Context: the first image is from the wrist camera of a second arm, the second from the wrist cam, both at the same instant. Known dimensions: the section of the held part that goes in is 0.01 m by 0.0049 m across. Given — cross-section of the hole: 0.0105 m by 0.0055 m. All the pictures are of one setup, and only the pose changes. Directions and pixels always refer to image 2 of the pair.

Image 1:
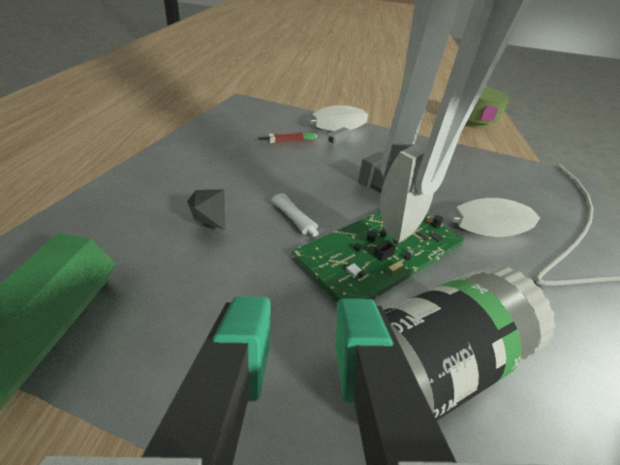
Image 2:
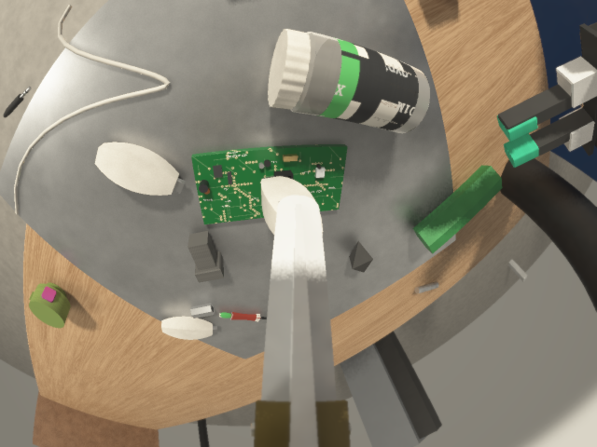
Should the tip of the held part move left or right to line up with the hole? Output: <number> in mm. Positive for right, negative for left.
11.0
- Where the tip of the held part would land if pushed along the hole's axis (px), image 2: (268, 179)
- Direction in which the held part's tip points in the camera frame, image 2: [-0.39, -0.58, 0.72]
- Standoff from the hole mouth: 0.9 mm

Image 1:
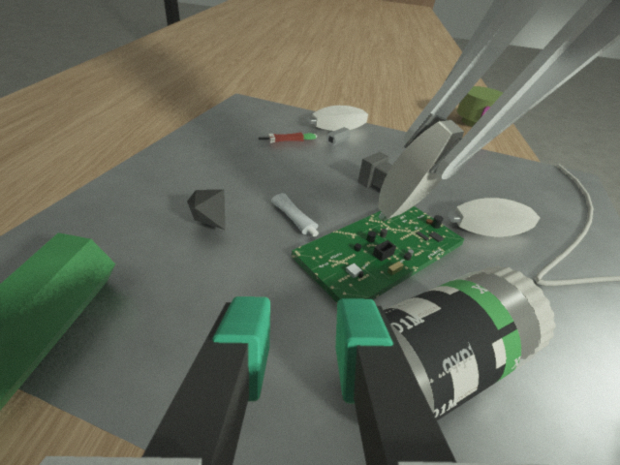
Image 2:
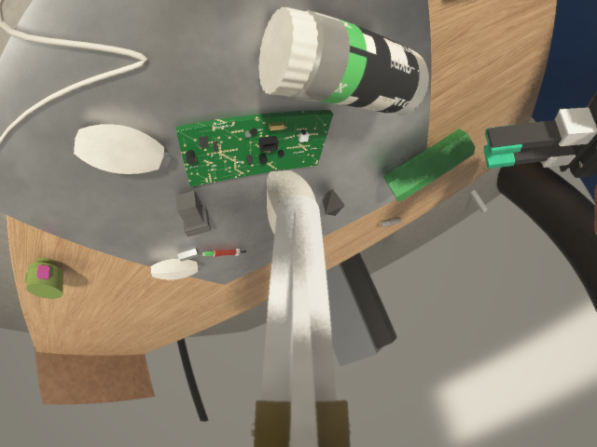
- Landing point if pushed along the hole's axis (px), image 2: (270, 152)
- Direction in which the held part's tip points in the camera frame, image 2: [-0.25, -0.68, 0.69]
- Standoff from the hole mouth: 21.5 mm

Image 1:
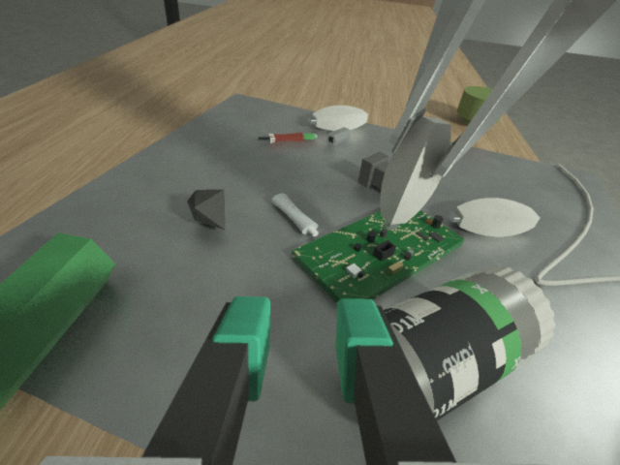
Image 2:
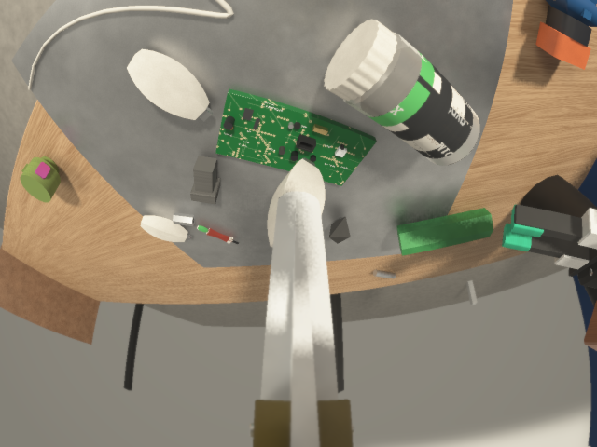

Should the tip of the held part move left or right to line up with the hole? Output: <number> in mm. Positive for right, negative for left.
-1.4
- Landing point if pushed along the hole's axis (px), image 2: (307, 146)
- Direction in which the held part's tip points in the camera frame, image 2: [0.20, -0.78, 0.59]
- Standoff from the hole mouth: 17.6 mm
